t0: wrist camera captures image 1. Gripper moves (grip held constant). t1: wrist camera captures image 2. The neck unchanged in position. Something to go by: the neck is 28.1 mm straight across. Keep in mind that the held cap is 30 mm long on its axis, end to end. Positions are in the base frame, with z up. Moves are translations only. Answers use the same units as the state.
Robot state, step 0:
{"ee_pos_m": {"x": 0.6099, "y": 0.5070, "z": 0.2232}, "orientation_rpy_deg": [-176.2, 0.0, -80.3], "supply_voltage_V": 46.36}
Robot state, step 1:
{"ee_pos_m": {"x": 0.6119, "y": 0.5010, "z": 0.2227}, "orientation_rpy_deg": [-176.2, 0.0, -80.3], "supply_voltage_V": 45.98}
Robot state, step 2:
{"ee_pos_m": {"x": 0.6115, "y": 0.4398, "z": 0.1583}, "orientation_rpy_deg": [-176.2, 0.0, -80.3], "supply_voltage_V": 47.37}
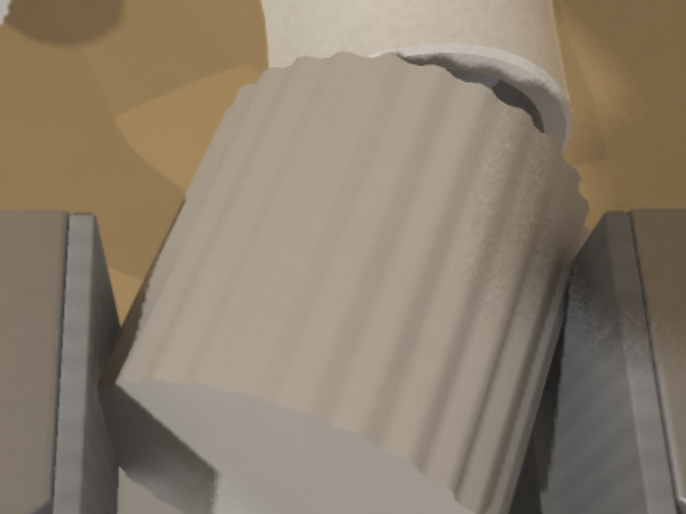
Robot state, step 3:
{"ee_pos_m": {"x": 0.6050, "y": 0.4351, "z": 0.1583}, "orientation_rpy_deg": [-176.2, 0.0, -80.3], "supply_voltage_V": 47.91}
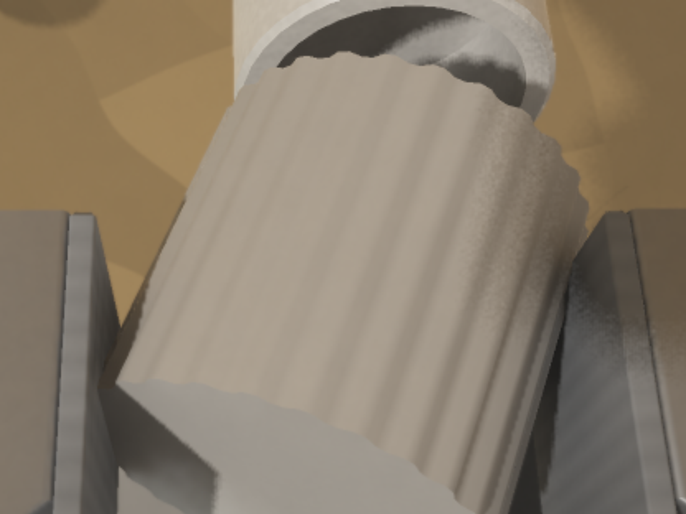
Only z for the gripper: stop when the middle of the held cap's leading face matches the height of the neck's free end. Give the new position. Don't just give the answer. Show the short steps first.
Now at {"x": 0.6050, "y": 0.4351, "z": 0.1583}
Move by {"x": 0.0000, "y": 0.0000, "z": -0.0081}
x: 0.6050 + 0.0000 = 0.6050
y: 0.4351 + 0.0000 = 0.4351
z: 0.1583 - 0.0081 = 0.1502
Answer: {"x": 0.6050, "y": 0.4351, "z": 0.1502}
